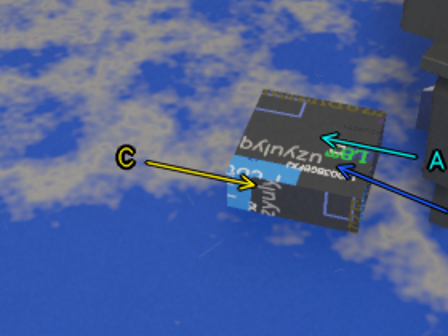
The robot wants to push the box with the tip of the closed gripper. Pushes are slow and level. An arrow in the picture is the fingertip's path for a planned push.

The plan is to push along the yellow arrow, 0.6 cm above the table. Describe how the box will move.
It slides, and turns counterclockwise by about 10° (seen from above).
